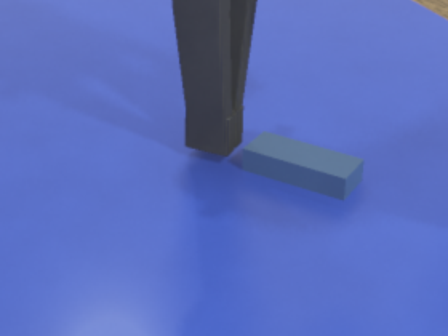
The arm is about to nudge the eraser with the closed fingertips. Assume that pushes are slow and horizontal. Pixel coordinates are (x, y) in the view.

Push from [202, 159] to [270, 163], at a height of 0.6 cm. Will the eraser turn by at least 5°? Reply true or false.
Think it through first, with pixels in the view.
In the view, it goes mostly right.
The center of mass is at [302, 164].
The push's line passes through the center of mass.
Pushing right, through the center of mass, slides it with almost no turn.
Answer: false
